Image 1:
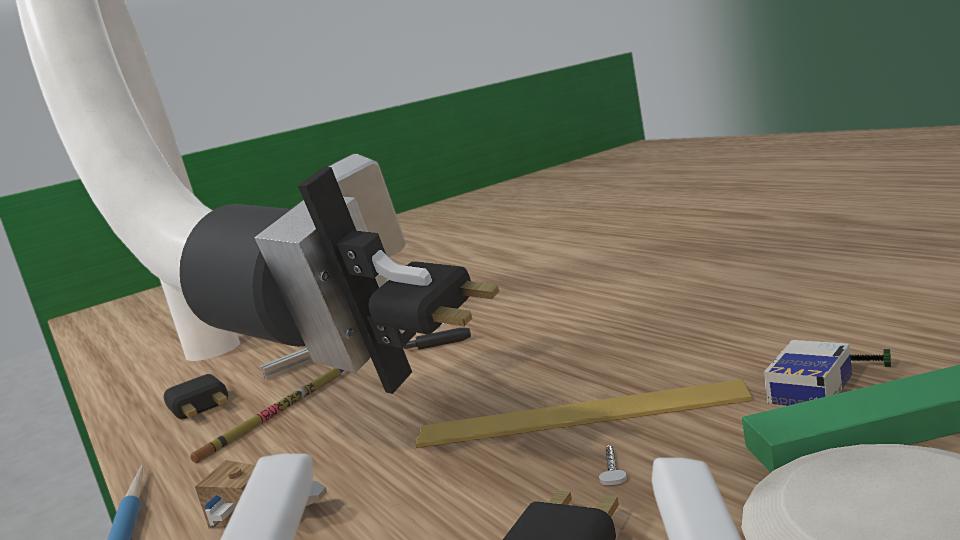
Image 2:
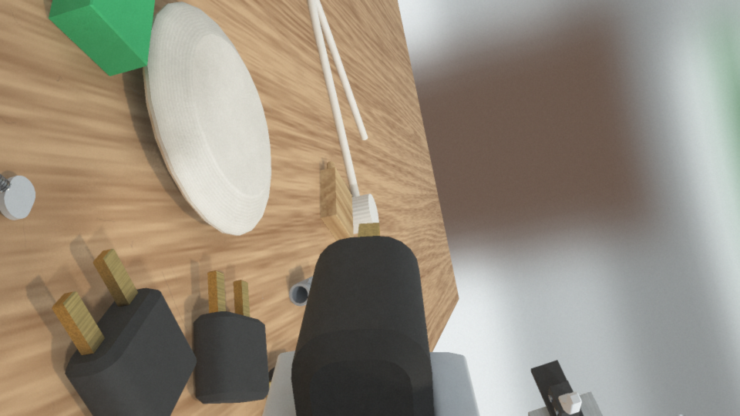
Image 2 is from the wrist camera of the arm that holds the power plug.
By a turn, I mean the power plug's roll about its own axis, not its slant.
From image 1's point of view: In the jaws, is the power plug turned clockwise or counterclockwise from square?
clockwise
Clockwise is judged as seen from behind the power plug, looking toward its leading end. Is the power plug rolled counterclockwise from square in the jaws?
yes
